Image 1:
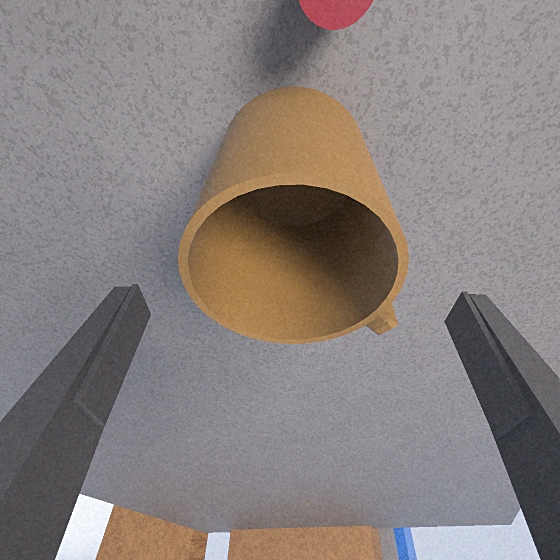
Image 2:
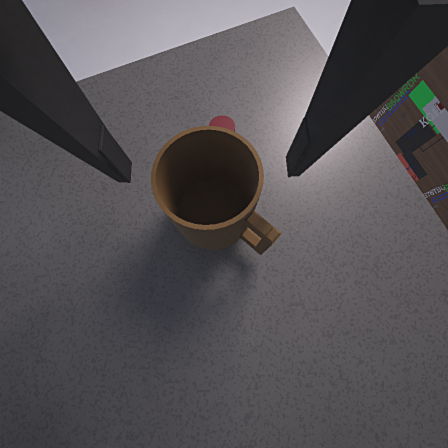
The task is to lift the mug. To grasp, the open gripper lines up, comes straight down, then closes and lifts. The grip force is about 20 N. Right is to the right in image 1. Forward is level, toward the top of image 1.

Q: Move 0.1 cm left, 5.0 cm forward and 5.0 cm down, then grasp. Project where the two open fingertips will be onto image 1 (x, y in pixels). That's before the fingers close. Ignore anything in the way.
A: (148, 104) and (453, 107)

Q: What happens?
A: A finger catches its edge, and pushes it aside.

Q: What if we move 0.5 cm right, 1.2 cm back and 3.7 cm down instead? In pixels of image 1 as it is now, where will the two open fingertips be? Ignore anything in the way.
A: (191, 258) and (424, 263)

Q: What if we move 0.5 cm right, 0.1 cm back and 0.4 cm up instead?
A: (156, 309) and (470, 317)

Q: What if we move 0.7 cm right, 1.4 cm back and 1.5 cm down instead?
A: (184, 295) and (442, 301)

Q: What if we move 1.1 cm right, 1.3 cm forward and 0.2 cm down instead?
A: (169, 267) and (500, 274)

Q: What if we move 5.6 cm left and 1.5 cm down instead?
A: (18, 267) and (292, 273)

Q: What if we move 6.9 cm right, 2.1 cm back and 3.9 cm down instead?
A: (325, 272) and (552, 277)

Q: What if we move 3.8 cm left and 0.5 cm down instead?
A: (48, 287) and (342, 294)

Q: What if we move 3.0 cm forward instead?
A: (115, 230) and (491, 238)
